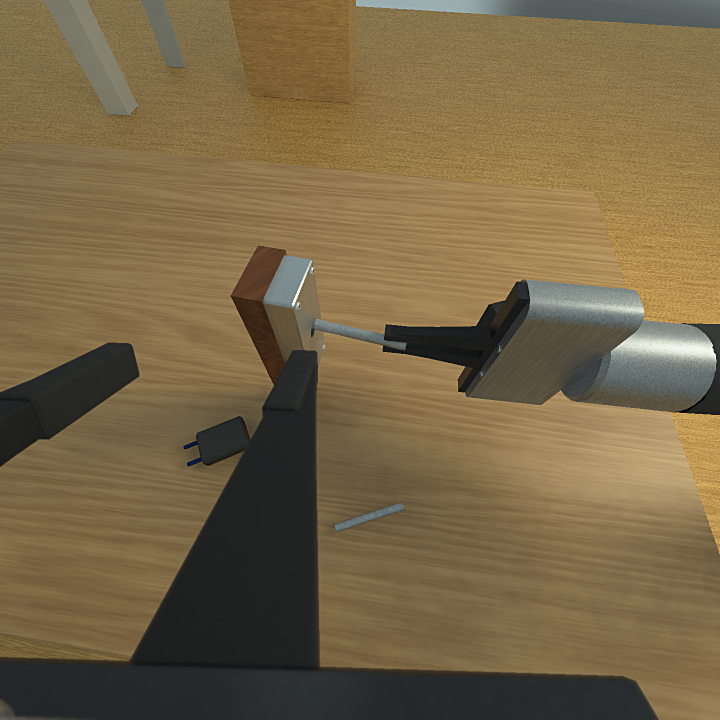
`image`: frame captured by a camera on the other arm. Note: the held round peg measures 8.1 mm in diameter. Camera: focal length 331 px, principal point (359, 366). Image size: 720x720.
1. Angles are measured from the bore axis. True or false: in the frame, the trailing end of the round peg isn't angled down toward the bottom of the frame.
False

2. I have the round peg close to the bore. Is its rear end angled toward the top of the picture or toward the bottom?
Bottom

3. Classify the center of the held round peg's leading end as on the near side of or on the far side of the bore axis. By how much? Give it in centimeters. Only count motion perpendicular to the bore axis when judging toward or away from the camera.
Can't tell exactly from this view: probably between 0.50 cm to the near side and 0.70 cm to the far side. A closer look or another angle would help.
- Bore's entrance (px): (312, 331)
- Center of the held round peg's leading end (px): (315, 324)
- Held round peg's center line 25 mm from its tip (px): (347, 331)
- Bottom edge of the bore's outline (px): (311, 337)
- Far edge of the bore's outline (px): (314, 331)
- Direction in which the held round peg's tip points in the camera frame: [-0.96, -0.24, 0.14]

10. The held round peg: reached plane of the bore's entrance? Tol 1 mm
Yes
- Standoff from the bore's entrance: 0.03 cm
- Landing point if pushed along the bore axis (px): (314, 323)
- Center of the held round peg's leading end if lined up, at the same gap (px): (313, 331)
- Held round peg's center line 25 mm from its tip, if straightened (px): (348, 330)
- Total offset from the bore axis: 0.56 cm
